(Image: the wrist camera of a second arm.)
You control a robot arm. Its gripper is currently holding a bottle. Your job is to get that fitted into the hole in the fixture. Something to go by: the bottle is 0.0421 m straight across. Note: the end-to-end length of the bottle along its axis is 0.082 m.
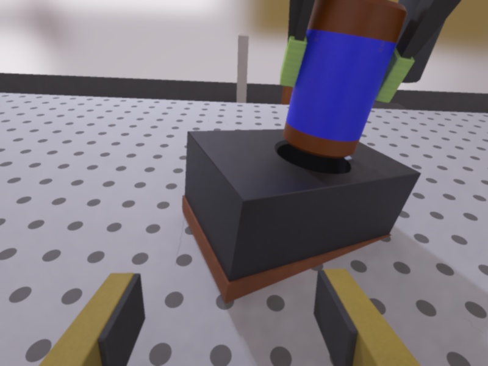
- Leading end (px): [317, 144]
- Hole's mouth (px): [314, 154]
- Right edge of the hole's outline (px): [352, 164]
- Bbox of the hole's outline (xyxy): [277, 140, 352, 172]
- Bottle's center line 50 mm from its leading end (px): [345, 50]
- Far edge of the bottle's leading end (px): [320, 135]
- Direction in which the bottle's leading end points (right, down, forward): [-0.15, 0.86, 0.49]
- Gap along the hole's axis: 7 mm
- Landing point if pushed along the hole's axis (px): [314, 154]
